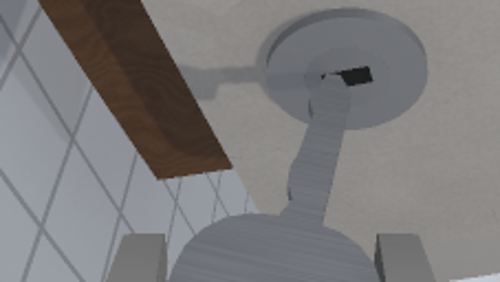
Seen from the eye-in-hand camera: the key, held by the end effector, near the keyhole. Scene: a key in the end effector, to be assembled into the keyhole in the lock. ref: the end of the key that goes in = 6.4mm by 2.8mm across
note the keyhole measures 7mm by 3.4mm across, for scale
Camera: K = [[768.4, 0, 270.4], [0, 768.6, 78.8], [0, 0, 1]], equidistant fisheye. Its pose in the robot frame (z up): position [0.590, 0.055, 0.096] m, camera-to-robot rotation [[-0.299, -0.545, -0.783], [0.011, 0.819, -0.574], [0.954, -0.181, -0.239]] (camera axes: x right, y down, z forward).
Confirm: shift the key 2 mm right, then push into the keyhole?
Not yet. Tilt the key's rear end 12 deg right, pivoting on its tip. Twist it 17 deg counterclockwise, as seen from its rear end. Then make that move, and push it straight in.

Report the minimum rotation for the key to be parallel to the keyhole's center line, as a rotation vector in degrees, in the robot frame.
[12, -2, 1]

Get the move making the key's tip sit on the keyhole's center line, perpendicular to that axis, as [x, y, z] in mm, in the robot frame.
[-0.5, 0.1, 2.0]

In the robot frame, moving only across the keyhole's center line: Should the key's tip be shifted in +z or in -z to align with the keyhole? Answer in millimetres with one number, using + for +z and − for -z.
+2

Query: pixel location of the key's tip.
[333, 80]

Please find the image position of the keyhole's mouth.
[347, 78]

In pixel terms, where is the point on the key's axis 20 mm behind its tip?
[302, 195]

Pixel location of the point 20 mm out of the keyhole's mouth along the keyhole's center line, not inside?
[351, 192]

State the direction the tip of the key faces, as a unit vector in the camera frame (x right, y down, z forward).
[0.24, -0.74, 0.63]

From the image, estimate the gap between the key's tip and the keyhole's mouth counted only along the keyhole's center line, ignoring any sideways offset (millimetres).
0

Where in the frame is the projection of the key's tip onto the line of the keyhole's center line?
[347, 80]

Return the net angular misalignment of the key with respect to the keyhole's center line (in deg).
12
